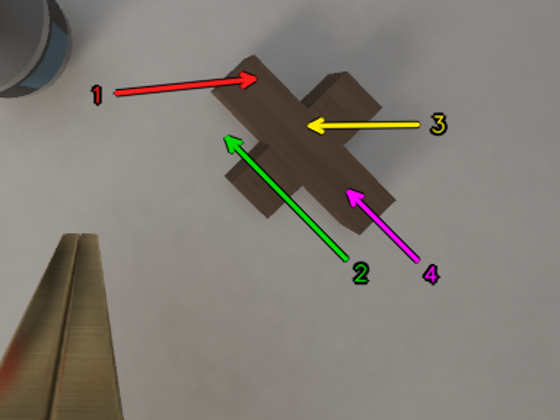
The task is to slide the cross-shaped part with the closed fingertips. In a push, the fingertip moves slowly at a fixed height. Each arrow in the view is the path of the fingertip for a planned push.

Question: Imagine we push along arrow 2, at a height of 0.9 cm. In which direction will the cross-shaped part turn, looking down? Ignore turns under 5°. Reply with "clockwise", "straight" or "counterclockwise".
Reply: clockwise
